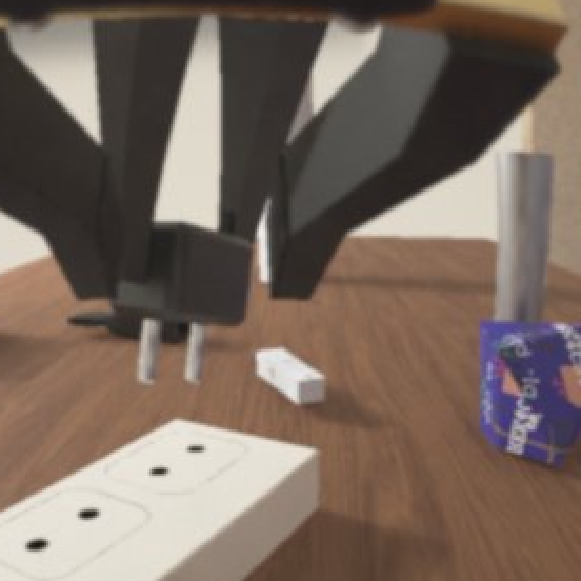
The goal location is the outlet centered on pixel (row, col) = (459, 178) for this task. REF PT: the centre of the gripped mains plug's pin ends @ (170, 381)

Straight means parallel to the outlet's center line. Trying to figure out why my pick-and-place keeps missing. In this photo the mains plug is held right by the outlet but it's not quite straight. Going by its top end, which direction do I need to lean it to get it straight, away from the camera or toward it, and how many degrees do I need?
Toward the camera, 12°
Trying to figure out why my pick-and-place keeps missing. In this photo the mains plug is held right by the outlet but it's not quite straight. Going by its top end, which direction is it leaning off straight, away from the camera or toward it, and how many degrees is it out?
Away from the camera, 12°
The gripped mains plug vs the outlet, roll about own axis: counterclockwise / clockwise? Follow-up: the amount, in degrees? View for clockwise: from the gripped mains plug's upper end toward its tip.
Clockwise, 4°
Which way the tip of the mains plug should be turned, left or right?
It should be turned to the right.
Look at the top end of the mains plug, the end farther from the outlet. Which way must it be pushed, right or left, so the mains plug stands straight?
Left
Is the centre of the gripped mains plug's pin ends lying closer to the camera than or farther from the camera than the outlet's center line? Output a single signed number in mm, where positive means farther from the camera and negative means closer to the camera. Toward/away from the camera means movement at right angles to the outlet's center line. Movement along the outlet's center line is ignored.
-20
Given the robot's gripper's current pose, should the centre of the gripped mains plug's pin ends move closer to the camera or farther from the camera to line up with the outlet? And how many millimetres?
Farther, 20 mm
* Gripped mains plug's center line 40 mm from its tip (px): (188, 231)
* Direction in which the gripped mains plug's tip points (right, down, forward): [-0.12, 0.99, 0.12]
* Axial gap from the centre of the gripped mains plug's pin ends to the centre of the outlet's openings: 32 mm
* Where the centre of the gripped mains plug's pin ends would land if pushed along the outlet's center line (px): (177, 489)
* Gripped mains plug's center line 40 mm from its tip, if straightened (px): (160, 230)
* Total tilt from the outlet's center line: 16°
